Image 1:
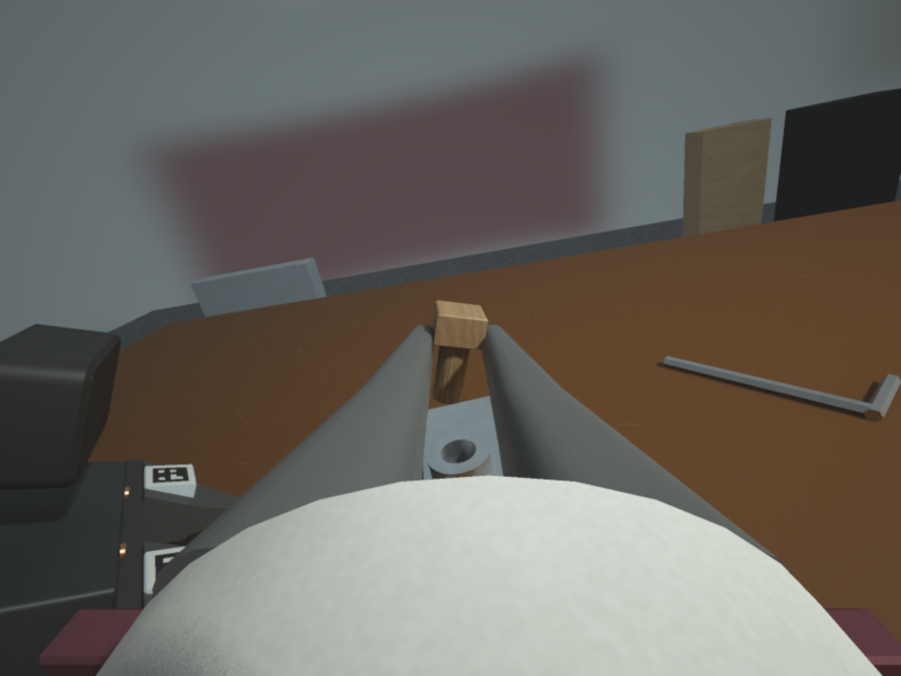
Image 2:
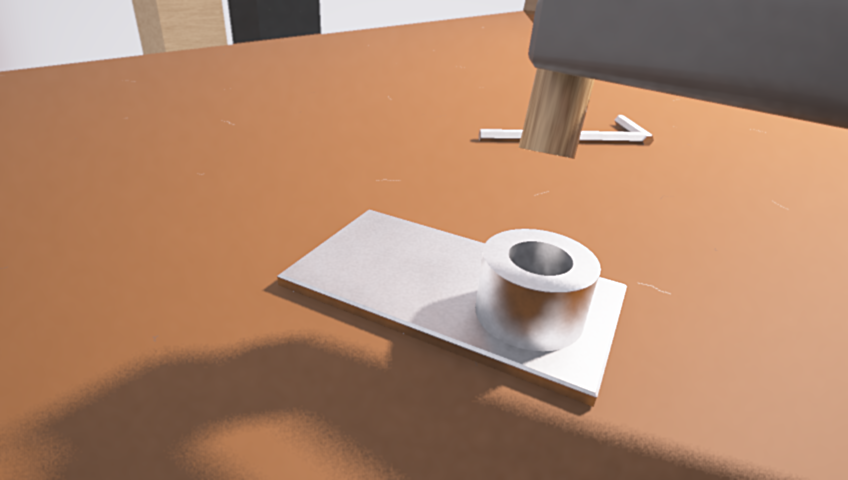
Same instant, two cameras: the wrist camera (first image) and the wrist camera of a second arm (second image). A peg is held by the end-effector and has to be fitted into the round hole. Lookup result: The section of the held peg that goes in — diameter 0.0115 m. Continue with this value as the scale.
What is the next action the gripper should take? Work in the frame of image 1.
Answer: Tilt the peg's top 20 deg left, pivoting on its tip. Move the peg 3 mm to the near side. Then guide it straight in.
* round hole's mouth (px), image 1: (458, 451)
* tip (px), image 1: (446, 396)
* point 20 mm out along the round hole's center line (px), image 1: (448, 409)
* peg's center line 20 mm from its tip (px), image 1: (454, 349)
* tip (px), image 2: (546, 153)
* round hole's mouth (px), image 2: (540, 257)
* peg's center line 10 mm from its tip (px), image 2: (558, 103)
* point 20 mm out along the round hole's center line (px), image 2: (557, 175)
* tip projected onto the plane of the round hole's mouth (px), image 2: (527, 253)
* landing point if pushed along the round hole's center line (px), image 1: (458, 445)
